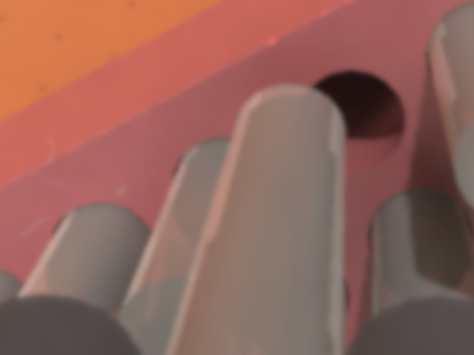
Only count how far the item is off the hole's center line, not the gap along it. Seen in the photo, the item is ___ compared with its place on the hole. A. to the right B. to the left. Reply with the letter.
B
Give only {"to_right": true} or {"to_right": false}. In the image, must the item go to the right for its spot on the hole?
{"to_right": true}
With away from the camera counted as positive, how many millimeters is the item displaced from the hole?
-1 mm
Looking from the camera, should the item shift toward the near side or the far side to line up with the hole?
Far side
